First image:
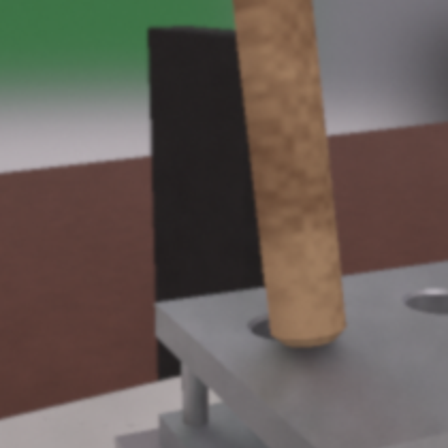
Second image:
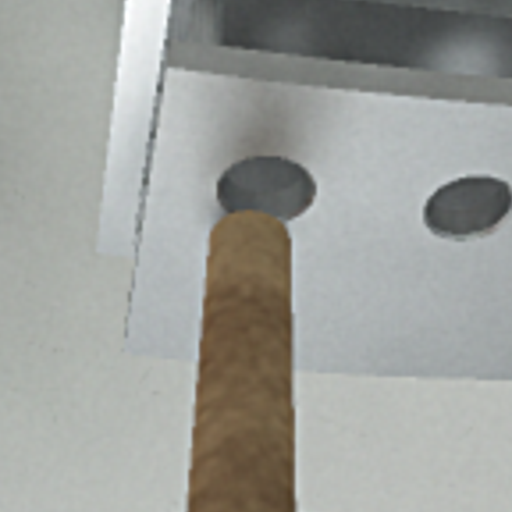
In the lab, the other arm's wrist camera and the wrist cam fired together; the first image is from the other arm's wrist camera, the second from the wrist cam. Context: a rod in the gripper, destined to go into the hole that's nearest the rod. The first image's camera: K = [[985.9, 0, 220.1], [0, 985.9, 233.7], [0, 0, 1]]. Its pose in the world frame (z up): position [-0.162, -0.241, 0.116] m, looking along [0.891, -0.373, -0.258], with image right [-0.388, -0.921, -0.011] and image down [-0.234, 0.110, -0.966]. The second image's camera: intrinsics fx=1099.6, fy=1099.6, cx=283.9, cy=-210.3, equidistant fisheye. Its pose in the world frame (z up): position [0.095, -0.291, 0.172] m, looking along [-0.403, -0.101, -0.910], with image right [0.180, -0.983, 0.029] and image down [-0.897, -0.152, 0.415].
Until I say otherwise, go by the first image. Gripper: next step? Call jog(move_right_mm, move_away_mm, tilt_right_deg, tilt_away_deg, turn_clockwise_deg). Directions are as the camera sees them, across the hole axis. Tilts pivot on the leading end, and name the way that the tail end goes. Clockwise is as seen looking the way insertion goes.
jog(-3.3, 8.5, 7, -7, 0)
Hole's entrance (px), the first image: [289, 326]
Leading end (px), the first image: [309, 339]
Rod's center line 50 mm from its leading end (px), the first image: [275, 28]
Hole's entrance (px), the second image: [266, 191]
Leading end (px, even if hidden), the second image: [249, 235]
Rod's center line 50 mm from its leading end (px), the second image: [241, 492]
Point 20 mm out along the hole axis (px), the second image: [268, 295]
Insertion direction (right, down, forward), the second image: [-0.03, -0.41, 0.91]
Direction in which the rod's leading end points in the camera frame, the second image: [-0.01, -0.26, 0.97]
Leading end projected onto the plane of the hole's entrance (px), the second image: [249, 231]
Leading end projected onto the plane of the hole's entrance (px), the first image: [309, 344]
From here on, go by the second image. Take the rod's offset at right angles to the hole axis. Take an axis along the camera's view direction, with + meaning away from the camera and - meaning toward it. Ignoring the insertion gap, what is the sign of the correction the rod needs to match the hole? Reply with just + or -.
-
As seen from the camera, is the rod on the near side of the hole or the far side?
far
